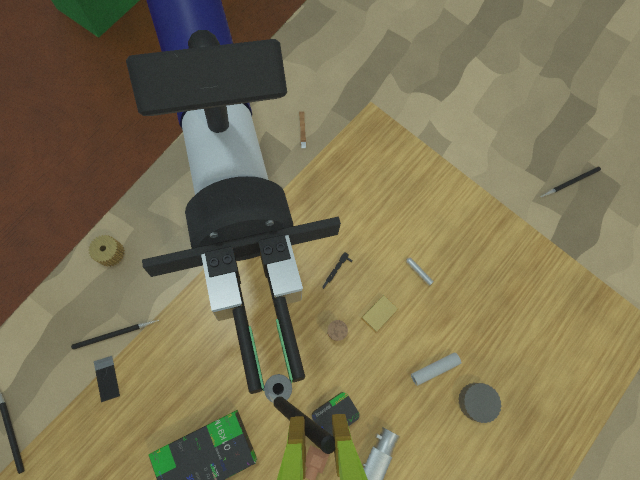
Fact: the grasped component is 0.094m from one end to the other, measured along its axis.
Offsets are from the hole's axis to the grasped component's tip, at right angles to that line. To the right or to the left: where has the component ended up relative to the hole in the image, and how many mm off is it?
To the left, 4.8 mm
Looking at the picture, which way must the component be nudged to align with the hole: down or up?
Up
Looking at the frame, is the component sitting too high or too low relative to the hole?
Too low
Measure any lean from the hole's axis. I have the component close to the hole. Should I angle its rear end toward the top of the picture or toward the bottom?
Top
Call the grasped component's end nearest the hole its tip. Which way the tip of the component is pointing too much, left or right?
It points too much to the left.
